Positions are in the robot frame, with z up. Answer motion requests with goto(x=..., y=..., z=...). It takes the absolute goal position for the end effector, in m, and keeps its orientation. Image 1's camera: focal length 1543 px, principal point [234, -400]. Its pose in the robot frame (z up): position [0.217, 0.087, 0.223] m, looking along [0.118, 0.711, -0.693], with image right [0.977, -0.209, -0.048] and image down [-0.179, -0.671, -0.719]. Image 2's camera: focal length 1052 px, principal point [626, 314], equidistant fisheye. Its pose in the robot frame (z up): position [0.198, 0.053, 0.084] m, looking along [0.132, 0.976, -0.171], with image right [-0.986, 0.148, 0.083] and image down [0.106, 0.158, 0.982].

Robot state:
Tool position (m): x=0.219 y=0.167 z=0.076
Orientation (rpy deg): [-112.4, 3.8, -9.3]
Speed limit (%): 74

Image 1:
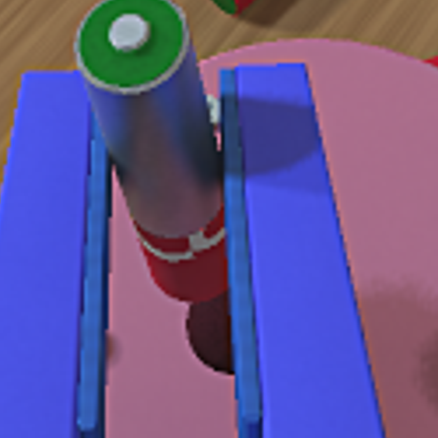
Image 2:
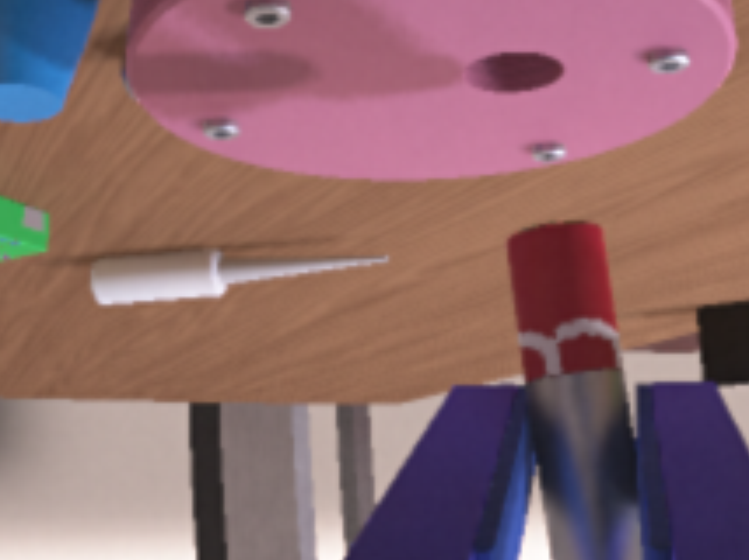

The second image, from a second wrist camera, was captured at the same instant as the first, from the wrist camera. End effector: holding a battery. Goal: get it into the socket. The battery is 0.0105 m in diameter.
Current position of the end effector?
x=0.219 y=0.167 z=0.076

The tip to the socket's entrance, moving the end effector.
goto(x=0.222, y=0.166, z=0.057)
